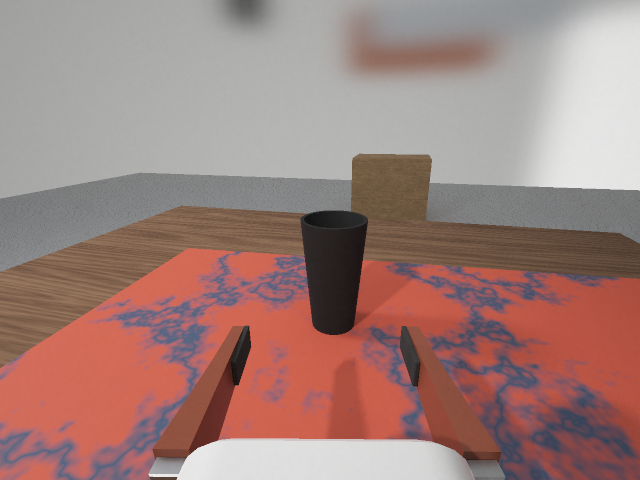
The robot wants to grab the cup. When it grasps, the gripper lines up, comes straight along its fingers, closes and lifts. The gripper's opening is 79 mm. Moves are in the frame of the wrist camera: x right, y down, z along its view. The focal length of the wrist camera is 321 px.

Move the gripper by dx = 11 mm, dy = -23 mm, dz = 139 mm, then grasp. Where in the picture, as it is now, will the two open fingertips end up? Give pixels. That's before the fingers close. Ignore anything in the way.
(293, 268) and (376, 268)

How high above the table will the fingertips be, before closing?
64 mm

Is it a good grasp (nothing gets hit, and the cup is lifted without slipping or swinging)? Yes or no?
Yes

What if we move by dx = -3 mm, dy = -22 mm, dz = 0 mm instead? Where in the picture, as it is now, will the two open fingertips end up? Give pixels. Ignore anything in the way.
(244, 294) and (394, 295)

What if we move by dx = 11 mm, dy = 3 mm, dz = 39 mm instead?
(279, 322) and (401, 322)
